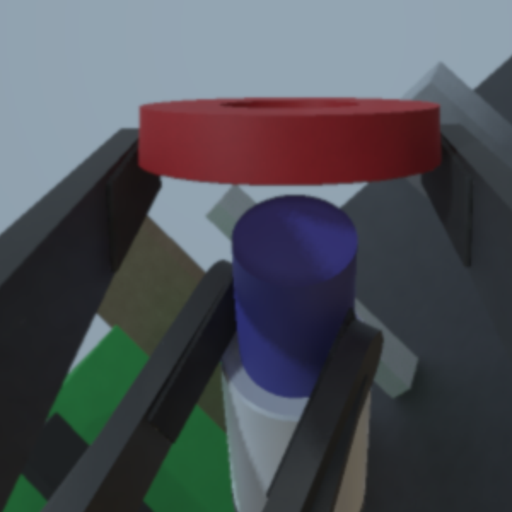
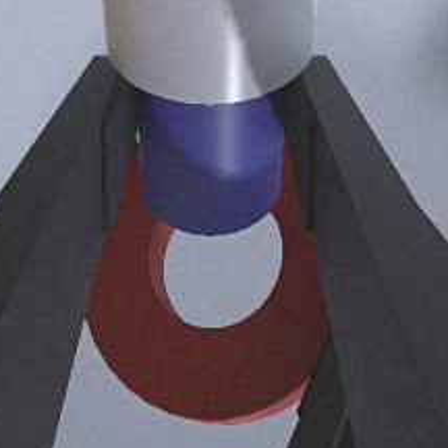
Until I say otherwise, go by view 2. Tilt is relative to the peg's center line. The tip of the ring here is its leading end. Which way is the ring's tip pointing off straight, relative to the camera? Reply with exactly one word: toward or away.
toward
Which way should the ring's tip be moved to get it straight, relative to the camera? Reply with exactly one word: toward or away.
away
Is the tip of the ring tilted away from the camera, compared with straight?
No
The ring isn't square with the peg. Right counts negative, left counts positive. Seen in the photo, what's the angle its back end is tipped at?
-14°
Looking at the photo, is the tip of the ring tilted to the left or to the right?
To the left.
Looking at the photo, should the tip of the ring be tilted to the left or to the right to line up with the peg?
To the right.
